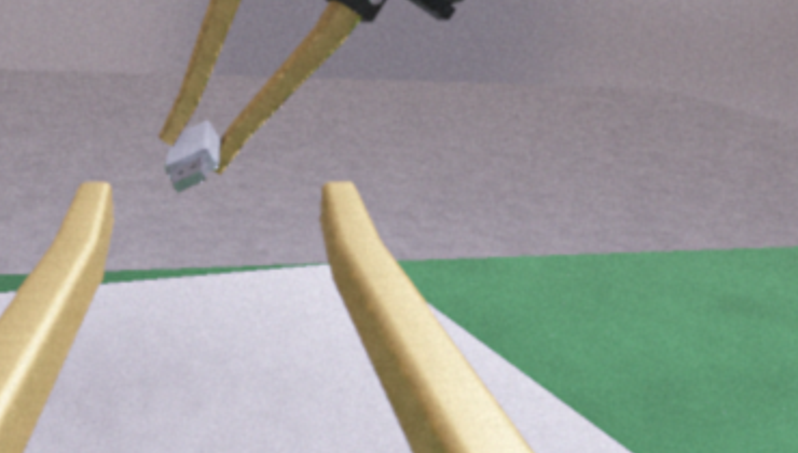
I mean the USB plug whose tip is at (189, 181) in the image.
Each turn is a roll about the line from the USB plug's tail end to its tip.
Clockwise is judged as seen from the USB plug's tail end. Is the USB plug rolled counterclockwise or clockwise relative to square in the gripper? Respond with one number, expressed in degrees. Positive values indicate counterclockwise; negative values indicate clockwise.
29

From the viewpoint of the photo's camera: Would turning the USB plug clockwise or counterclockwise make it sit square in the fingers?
counterclockwise

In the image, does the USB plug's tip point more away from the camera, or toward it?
toward
